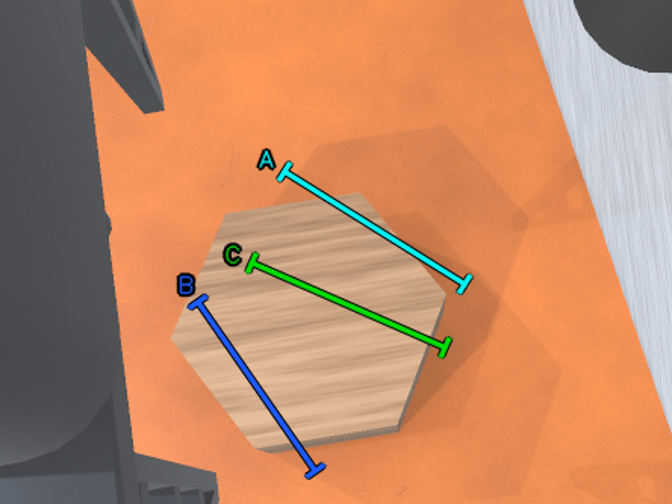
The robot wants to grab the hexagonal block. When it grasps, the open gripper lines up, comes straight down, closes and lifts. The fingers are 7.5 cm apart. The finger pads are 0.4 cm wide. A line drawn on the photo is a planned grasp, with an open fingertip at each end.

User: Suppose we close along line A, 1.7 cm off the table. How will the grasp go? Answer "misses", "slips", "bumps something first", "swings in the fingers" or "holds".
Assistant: slips
